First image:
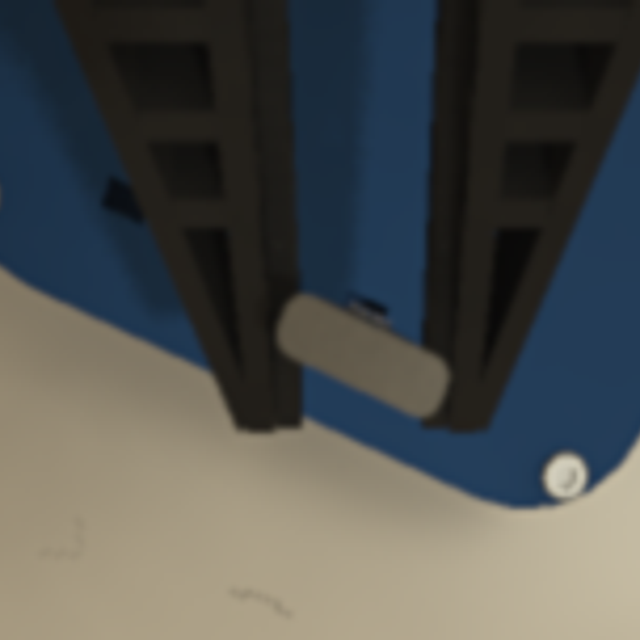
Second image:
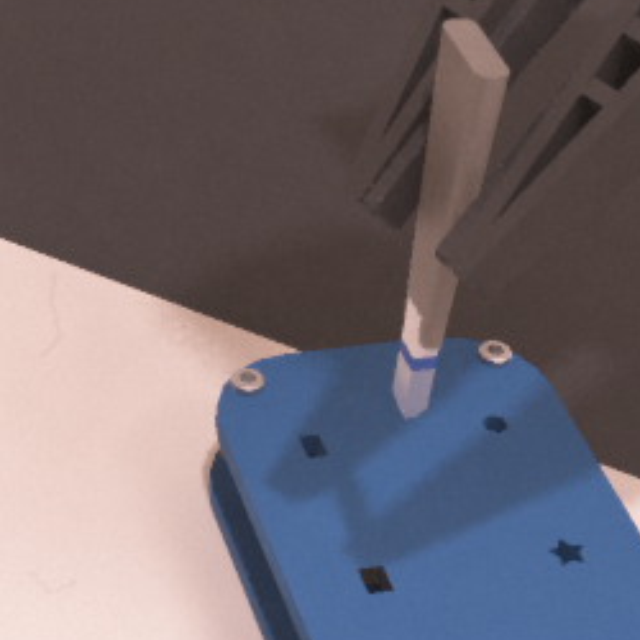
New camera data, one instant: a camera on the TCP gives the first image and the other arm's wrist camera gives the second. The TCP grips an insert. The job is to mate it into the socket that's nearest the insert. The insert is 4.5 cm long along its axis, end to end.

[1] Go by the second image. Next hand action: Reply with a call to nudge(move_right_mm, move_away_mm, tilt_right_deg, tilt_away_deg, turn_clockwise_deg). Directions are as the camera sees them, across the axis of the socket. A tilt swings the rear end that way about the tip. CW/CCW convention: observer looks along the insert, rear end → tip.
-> nudge(0.0, 0.0, 0, 0, 0)
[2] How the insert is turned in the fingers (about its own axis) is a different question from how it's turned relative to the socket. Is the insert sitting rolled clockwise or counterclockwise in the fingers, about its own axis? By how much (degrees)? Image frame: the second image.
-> clockwise, 23.5°
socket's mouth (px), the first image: (362, 316)
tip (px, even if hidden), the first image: (363, 327)
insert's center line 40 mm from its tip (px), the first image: (363, 352)
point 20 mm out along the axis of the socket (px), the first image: (363, 324)
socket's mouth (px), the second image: (375, 579)
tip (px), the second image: (407, 412)
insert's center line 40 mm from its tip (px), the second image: (467, 91)
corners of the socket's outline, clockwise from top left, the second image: (356, 569), (382, 565), (394, 590), (368, 594)
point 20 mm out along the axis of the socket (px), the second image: (399, 451)
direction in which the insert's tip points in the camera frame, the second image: [-0.10, 0.73, 0.67]
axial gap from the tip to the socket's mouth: 26 mm
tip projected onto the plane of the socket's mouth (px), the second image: (375, 579)
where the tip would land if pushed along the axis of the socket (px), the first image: (362, 316)
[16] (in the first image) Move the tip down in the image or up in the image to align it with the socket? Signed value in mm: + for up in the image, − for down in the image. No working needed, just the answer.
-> 0
